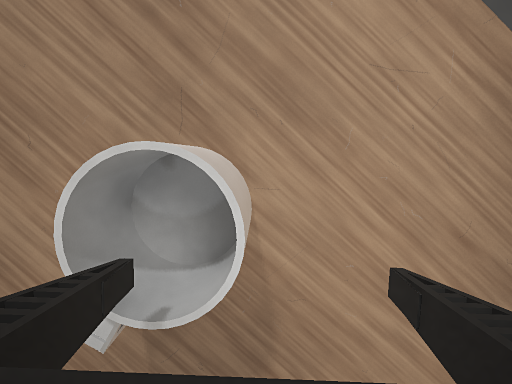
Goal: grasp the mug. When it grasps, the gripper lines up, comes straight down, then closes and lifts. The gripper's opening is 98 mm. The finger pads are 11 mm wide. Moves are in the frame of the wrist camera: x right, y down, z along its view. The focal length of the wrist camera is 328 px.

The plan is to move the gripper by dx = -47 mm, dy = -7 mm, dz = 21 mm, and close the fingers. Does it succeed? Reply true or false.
true

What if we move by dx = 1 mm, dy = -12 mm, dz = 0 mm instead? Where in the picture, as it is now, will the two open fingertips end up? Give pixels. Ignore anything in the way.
[136, 242] and [390, 251]

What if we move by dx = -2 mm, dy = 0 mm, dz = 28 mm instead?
[151, 258] and [359, 265]

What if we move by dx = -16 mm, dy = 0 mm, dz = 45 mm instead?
[134, 251] and [322, 258]

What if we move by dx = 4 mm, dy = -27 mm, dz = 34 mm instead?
[168, 199] and [368, 206]
